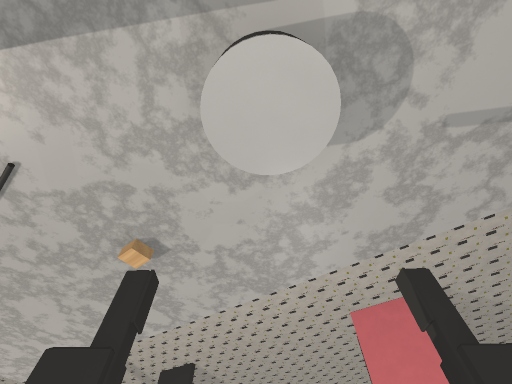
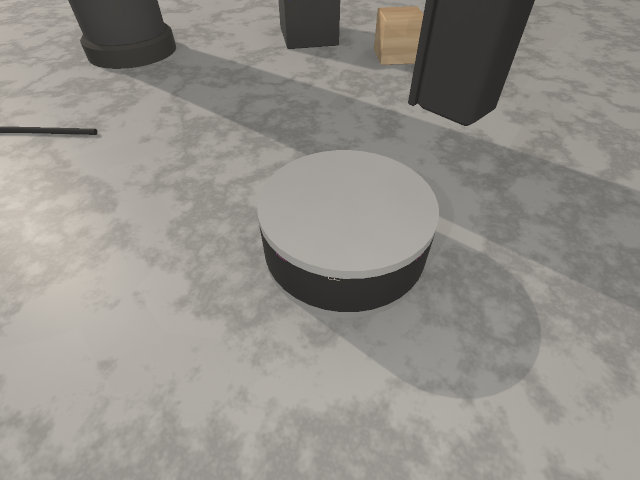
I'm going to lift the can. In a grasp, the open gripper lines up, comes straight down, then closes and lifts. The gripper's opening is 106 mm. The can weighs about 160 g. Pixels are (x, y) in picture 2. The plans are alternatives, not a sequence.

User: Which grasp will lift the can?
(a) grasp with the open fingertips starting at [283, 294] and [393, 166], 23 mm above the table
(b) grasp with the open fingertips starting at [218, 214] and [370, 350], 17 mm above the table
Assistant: (a)

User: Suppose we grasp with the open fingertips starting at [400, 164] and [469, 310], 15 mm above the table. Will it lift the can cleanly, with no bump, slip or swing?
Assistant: No.

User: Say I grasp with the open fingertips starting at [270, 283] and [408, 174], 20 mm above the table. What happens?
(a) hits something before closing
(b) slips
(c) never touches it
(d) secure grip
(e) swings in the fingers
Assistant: d

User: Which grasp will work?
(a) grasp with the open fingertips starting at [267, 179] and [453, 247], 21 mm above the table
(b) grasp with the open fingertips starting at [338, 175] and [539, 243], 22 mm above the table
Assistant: (a)

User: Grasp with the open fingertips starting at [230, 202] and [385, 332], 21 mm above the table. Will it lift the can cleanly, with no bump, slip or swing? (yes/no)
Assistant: no

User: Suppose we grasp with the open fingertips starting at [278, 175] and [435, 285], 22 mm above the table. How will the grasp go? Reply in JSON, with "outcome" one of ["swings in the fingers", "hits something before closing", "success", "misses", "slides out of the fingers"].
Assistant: {"outcome": "success"}

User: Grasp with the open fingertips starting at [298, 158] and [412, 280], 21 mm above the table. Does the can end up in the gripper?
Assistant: Yes

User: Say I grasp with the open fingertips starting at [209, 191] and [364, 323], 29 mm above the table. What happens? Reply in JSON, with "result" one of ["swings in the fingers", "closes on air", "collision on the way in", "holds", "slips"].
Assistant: {"result": "slips"}

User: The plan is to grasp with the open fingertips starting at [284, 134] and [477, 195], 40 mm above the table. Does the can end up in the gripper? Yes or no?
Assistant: No

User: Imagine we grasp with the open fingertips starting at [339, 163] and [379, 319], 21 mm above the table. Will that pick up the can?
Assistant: Yes.
